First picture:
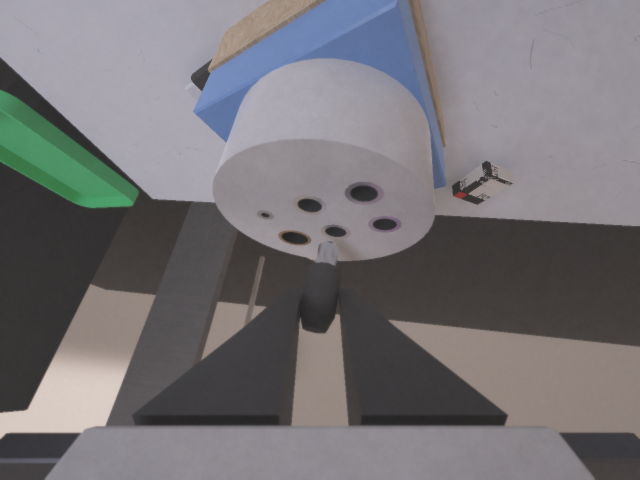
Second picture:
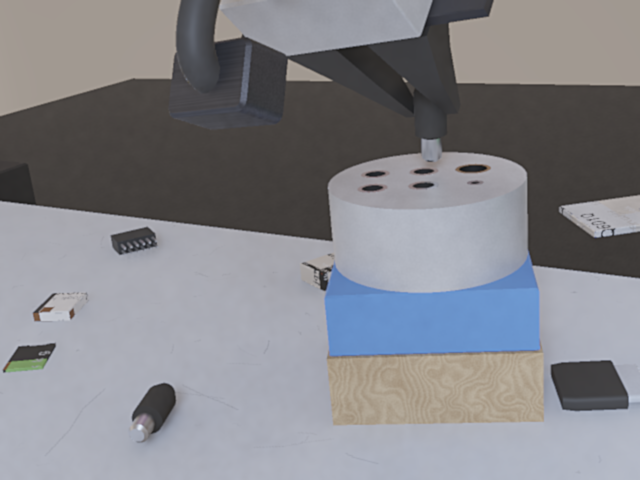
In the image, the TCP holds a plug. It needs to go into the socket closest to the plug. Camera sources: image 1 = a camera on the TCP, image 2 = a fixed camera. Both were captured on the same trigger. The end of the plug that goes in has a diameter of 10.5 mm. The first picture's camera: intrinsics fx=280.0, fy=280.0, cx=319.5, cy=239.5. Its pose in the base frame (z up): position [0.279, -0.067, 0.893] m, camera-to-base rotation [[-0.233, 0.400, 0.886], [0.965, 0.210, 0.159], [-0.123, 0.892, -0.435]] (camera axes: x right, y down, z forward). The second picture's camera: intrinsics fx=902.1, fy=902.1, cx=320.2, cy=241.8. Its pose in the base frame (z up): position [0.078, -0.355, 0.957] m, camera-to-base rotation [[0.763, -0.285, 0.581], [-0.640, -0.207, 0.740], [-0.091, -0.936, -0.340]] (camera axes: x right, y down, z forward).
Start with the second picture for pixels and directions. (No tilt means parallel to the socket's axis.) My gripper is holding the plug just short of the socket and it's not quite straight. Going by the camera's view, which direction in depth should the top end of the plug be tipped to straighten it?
Away from the camera

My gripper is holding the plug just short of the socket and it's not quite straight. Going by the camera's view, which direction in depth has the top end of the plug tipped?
Toward the camera

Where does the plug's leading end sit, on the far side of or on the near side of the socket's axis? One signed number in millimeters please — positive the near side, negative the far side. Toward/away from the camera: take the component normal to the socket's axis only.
-2.7

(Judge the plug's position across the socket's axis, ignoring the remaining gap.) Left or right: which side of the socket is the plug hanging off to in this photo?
right

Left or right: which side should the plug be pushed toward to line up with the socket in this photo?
left
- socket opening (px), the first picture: (335, 232)
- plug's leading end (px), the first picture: (329, 244)
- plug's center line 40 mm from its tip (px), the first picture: (315, 324)
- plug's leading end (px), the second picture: (432, 159)
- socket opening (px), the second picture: (423, 171)
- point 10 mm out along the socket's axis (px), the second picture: (422, 152)
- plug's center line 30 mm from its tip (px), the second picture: (430, 103)
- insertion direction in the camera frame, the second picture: [0.09, 0.94, 0.34]
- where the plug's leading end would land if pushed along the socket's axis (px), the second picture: (432, 169)
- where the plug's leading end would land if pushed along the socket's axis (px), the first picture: (330, 235)

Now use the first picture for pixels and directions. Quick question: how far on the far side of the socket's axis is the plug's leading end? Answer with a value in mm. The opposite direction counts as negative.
+4.7

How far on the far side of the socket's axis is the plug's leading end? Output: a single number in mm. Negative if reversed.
+4.7
